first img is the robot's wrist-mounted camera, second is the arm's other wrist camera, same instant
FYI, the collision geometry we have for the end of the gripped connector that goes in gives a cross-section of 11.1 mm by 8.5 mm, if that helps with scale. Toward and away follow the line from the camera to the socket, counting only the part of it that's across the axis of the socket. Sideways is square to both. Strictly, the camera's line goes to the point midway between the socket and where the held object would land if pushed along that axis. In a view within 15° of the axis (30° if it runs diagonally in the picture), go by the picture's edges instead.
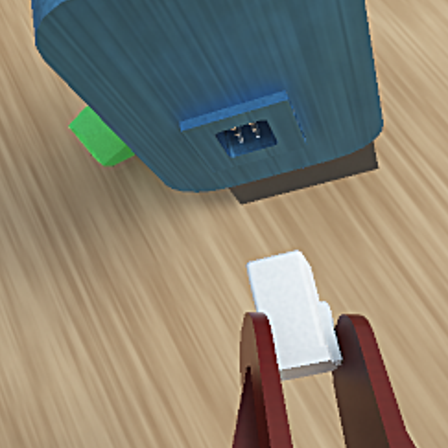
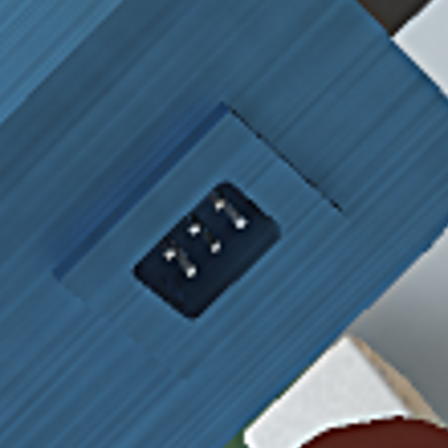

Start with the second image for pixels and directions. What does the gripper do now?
It's lined up and straight, so guide it straight in.
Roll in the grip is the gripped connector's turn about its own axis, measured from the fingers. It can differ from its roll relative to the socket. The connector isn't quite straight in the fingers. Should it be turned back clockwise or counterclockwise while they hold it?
It should be turned back clockwise, 22 degrees.
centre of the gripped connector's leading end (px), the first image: [278, 264]
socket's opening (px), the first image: [247, 139]
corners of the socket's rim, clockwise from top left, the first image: [213, 133], [266, 118], [278, 144], [230, 158]
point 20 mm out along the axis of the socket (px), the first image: [274, 251]
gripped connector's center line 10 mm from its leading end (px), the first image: [294, 328]
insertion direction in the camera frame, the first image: [-0.14, -0.87, 0.47]
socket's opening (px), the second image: [208, 251]
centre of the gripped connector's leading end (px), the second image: [326, 409]
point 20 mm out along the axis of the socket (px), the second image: [313, 393]
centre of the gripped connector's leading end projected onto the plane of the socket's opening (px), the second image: [208, 250]
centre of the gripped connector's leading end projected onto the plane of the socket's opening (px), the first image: [247, 139]
